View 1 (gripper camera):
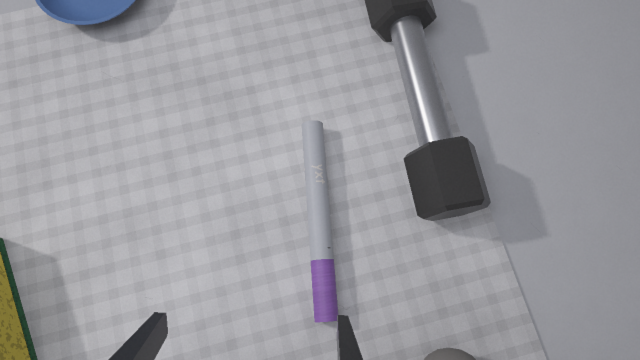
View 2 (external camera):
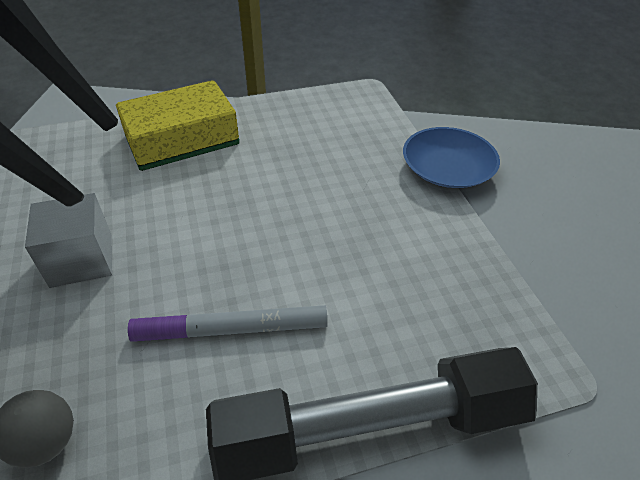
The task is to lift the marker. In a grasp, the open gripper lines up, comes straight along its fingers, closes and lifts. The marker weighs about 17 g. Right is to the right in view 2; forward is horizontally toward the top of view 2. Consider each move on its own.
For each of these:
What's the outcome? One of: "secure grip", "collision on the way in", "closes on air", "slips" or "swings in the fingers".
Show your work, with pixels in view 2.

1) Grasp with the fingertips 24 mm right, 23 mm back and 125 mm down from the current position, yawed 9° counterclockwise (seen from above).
Open fingertips: (174, 285) and (171, 359)
Their height above the table: 10 mm
Way in: clear.
The fingers overlap it by 10 mm from their tips.
Width at the pads: 15 mm
Once gripped, the pads press on it about 10° from head-on.
Weight: about 17 g
Center of mass: (229, 323)
The pads can hold that.
Answer: secure grip

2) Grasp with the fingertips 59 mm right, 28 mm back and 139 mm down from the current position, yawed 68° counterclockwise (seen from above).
Open fingertips: (184, 322) and (263, 350)
Their height above the table: -3 mm
Way in: a finger hits the marker at (164, 322).
Answer: collision on the way in

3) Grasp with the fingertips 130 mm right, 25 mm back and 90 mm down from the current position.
Open fingertips: (321, 334) and (320, 256)
Their height above the table: 46 mm
Way in: clear.
Between the pads: nothing. They close 55 mm to the side of it.
Answer: closes on air
